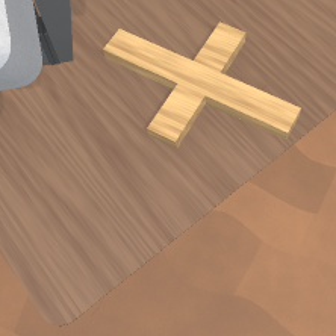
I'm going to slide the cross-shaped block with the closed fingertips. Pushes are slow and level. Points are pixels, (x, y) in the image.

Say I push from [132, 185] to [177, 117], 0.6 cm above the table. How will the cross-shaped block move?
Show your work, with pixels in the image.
In the image, it goes mostly up.
The center of mass is at [199, 82].
The push's line passes through the center of mass.
Pushing up, through the center of mass, slides it with almost no turn.
Answer: It slides along with almost no turn.
